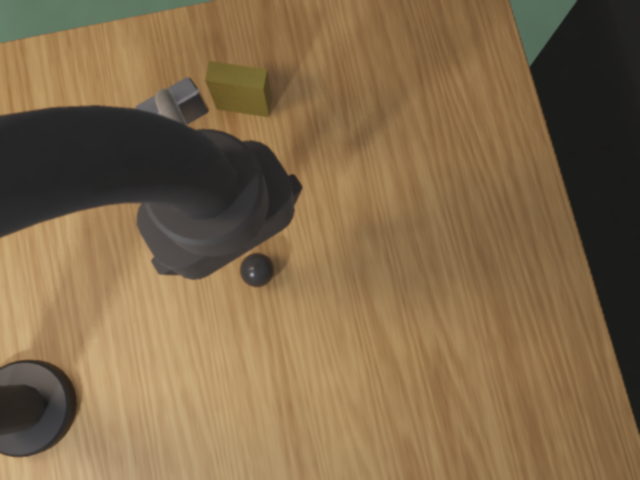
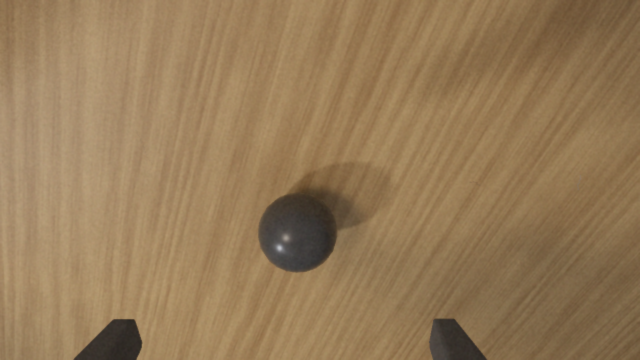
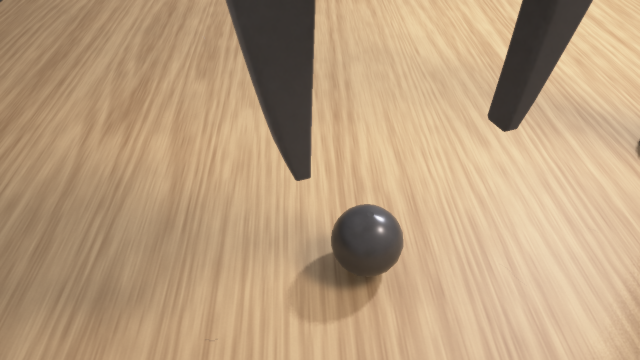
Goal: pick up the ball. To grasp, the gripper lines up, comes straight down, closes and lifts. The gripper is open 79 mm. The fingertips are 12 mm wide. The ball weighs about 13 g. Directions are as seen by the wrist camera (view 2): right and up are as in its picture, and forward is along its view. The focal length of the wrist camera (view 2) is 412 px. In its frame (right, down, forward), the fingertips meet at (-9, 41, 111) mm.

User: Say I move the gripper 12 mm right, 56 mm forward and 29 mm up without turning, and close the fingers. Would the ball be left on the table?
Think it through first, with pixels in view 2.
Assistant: Open fingertips: (228, 208) and (423, 208)
Their height above the table: 22 mm
Way in: clear.
The fingers overlap it by 9 mm from their tips.
They meet a corner or a slope.
That's too steep for friction to hold.
Answer: Yes
